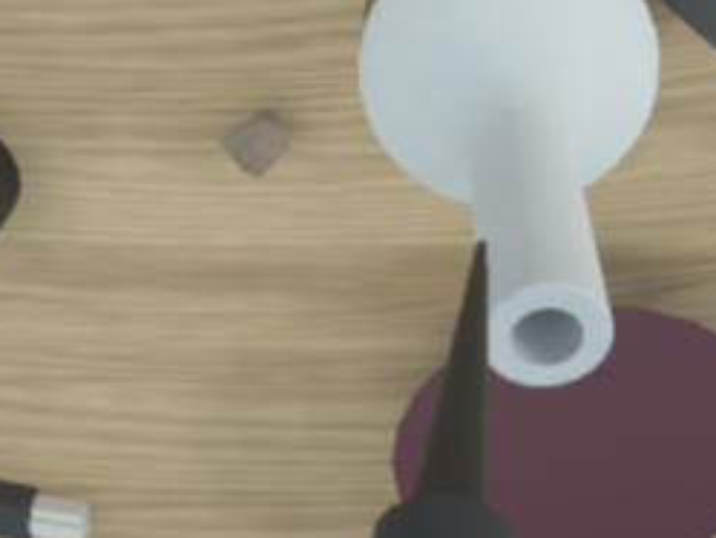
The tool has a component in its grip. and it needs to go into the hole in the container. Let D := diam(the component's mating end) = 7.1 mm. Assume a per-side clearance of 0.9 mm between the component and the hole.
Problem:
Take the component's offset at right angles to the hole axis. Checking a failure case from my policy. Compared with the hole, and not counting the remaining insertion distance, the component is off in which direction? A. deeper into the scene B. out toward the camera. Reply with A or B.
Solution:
B

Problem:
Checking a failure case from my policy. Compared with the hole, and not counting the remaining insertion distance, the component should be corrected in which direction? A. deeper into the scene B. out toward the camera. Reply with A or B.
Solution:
A

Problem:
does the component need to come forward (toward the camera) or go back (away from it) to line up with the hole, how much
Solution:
back, 14.7 mm

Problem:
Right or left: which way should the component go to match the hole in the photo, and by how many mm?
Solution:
Right, 6.4 mm

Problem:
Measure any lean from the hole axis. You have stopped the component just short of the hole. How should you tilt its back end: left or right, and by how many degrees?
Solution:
Right, 5°

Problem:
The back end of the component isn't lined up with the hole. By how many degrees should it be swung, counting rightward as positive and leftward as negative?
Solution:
+5°

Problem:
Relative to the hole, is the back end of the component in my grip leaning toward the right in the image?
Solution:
No
